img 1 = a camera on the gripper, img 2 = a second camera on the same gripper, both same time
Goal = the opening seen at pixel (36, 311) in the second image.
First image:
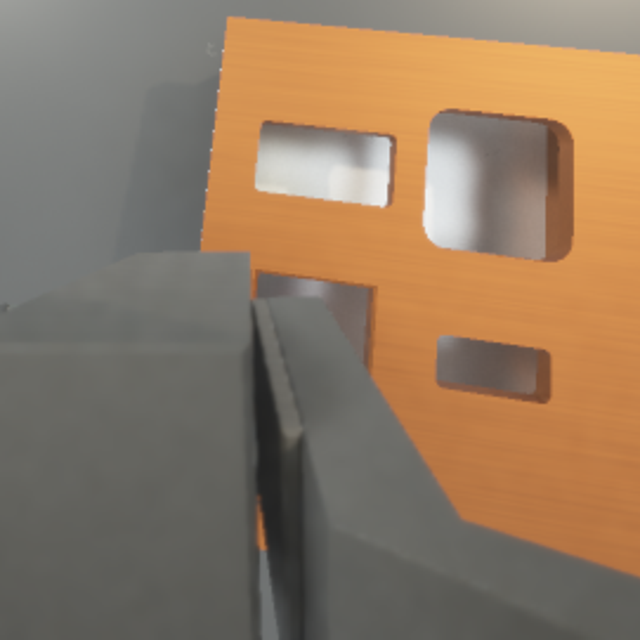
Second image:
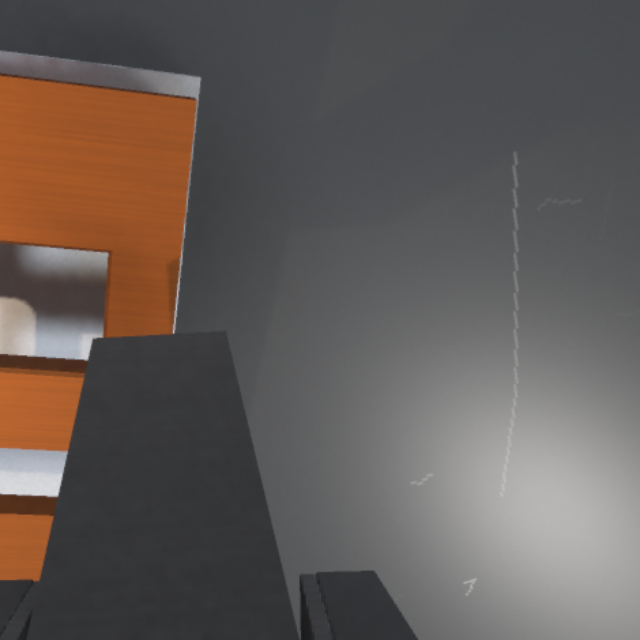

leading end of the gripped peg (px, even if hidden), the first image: (195, 310)
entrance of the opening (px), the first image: (310, 341)
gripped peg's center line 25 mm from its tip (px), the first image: (180, 340)
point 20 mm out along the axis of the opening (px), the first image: (321, 366)
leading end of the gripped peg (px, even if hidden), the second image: (163, 392)
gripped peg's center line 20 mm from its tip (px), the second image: (164, 463)
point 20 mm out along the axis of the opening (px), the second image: (14, 360)
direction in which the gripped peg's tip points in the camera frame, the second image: [-0.10, -0.38, 0.92]
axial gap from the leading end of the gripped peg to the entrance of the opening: 16 mm
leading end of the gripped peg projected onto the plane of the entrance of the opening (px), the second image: (162, 349)
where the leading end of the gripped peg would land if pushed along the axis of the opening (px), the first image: (202, 296)
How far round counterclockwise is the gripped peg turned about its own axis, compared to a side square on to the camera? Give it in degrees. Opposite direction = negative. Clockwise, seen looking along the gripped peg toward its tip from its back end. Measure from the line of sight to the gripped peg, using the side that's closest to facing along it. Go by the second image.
2
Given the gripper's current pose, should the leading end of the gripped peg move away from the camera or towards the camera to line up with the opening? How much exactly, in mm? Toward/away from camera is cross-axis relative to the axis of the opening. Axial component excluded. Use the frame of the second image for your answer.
3 mm towards
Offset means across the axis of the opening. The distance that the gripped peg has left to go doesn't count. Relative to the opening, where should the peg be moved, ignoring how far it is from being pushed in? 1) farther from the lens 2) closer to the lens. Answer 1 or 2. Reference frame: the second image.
2
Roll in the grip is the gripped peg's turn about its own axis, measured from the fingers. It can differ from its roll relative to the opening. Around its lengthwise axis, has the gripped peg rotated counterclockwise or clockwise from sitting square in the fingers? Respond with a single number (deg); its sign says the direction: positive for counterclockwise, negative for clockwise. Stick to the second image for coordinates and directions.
0
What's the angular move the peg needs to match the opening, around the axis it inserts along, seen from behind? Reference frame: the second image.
8 degrees clockwise
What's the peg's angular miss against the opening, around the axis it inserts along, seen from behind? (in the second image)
8 degrees counterclockwise
